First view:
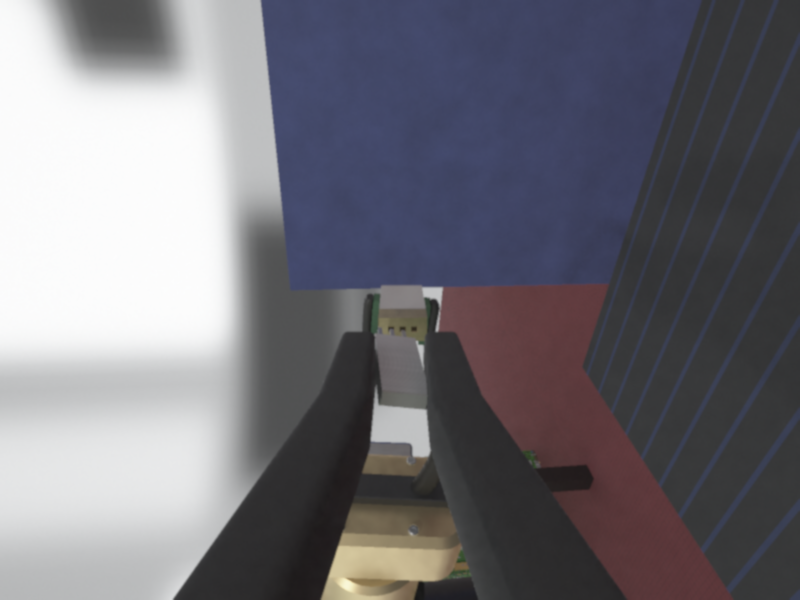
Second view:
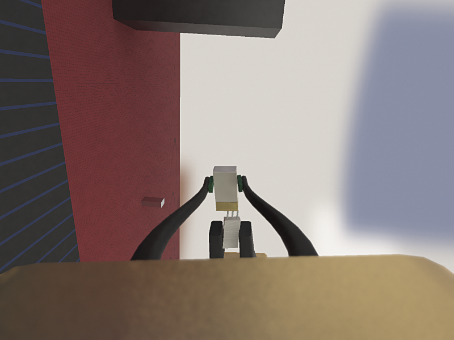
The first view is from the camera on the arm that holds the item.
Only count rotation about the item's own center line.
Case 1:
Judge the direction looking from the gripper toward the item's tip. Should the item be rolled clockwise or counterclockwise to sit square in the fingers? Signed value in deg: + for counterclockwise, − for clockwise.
12
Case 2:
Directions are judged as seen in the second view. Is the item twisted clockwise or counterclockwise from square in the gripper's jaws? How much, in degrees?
Counterclockwise, 12 deg
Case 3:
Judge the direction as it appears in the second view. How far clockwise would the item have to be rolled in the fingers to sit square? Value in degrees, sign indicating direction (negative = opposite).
12
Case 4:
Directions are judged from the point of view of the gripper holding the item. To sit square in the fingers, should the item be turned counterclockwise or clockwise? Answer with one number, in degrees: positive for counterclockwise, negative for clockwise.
12
